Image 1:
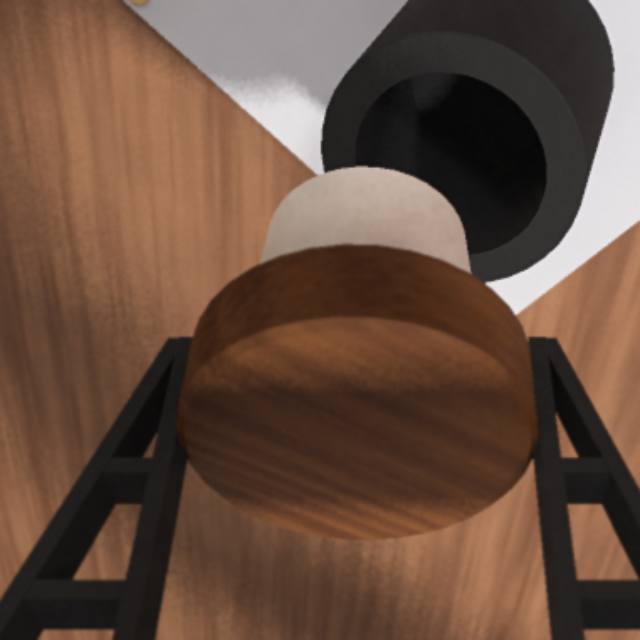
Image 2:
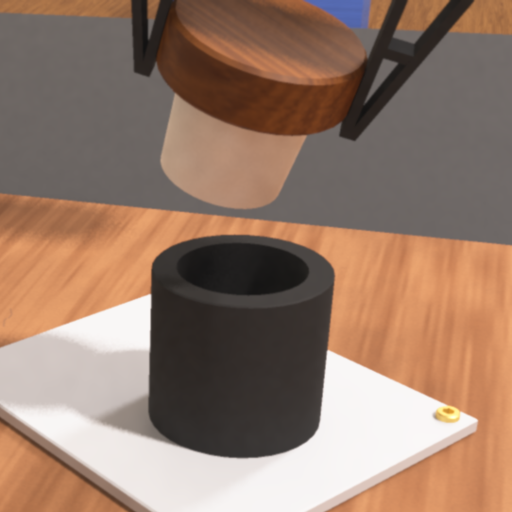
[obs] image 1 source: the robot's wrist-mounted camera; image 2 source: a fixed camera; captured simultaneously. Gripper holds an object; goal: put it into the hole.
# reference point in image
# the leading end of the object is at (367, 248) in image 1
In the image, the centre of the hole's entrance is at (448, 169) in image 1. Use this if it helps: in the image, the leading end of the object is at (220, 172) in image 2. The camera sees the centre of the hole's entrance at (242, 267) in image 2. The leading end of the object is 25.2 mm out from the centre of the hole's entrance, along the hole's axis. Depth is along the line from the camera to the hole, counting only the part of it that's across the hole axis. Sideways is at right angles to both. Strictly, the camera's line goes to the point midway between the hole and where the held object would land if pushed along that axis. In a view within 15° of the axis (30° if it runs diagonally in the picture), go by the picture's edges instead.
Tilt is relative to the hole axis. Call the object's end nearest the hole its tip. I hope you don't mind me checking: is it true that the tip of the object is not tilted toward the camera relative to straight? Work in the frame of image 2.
Yes
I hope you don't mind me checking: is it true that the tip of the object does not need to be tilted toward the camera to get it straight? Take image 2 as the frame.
No
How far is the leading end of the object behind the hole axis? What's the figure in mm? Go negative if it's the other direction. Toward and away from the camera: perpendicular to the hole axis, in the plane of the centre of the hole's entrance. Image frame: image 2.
-1
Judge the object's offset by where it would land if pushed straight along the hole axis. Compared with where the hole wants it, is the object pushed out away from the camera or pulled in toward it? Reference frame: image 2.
Pulled in
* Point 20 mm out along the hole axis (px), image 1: (417, 227)
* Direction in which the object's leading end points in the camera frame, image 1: [0.00, -0.76, 0.64]
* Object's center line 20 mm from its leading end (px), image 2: (245, 99)
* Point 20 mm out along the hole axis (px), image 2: (246, 192)
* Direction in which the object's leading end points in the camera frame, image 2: [-0.18, 0.73, 0.66]
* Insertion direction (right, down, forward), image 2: [0.03, 0.88, 0.47]
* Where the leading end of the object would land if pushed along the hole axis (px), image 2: (215, 268)
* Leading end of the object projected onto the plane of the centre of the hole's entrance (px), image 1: (411, 173)
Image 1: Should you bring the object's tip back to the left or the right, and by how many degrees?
The right, 18°
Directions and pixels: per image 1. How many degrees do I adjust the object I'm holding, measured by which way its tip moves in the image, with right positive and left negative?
18°
